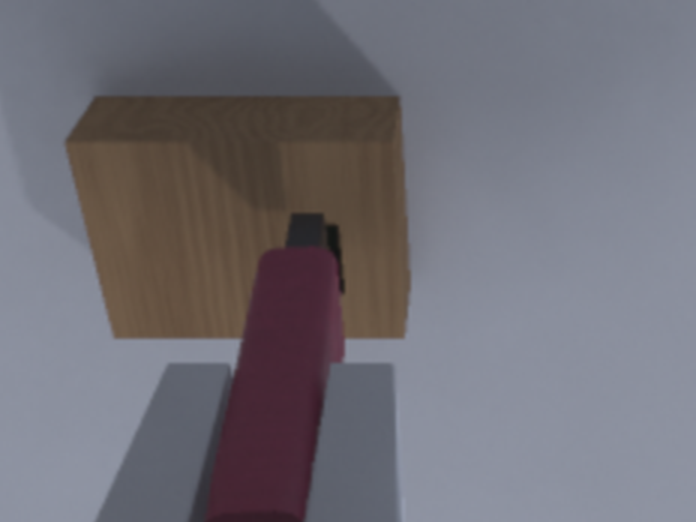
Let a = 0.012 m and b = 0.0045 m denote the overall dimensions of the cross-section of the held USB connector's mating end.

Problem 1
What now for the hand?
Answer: Tilt the held USB connector's tail end 3° to the left, pivoting on its tip. Move the held USB connector 2 mm to the right and 6 mm further from the camera. Then push it straight in.
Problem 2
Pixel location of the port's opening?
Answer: (324, 260)
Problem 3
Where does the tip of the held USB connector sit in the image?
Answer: (311, 249)
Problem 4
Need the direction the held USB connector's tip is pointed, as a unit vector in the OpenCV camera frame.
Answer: [-0.06, -0.55, 0.84]
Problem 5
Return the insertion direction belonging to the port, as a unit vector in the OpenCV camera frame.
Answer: [0.00, -0.55, 0.84]
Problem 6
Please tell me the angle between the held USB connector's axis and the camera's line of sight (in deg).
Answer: 36
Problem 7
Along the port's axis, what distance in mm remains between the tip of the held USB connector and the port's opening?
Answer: 6 mm
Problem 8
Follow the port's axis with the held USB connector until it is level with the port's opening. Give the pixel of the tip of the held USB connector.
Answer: (318, 222)
